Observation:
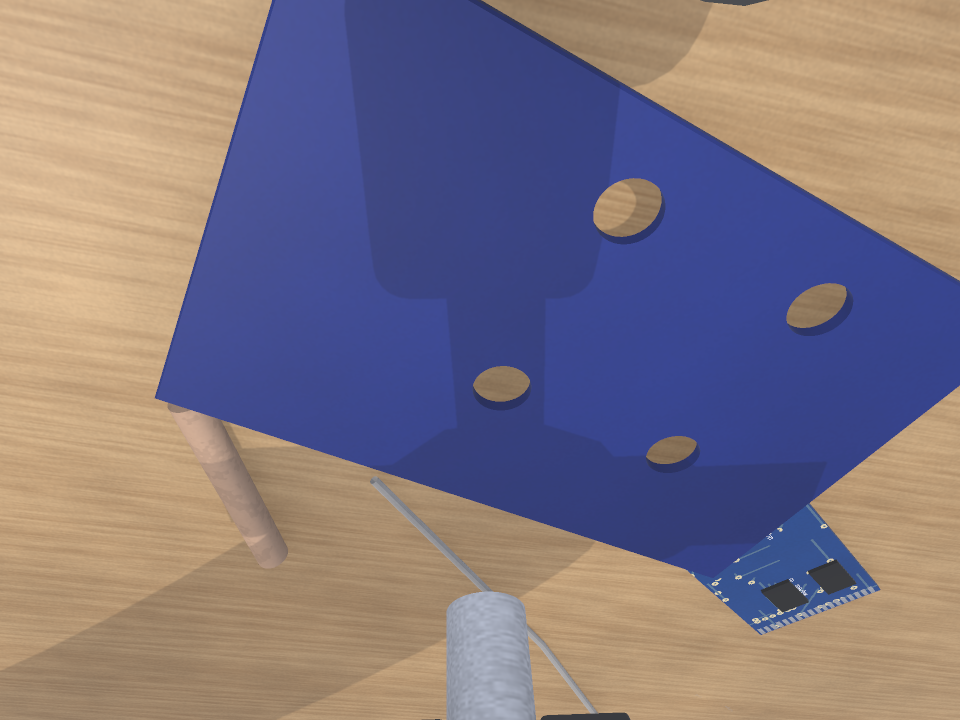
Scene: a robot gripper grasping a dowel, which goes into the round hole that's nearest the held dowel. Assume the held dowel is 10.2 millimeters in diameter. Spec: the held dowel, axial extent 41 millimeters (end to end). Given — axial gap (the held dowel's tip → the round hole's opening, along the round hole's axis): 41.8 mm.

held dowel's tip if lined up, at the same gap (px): (518, 605)
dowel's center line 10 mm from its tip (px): (489, 693)

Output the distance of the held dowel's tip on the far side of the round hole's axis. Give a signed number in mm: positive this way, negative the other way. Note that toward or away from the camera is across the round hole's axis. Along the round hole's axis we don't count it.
+1.3
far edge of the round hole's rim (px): (502, 410)
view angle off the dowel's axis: 62°
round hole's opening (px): (502, 388)
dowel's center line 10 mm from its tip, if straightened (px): (488, 691)
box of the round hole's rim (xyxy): [472, 366, 531, 410]
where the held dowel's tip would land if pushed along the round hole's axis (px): (478, 395)
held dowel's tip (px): (485, 612)
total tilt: 3°
